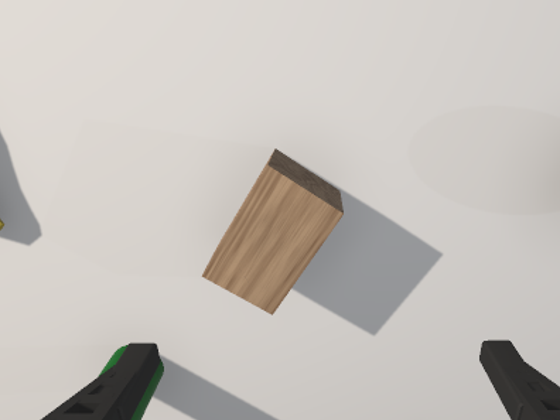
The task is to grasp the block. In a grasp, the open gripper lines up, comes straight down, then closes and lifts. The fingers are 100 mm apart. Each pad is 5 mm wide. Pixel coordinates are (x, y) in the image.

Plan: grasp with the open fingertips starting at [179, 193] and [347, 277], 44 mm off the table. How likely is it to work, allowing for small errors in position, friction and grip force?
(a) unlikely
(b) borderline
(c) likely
b
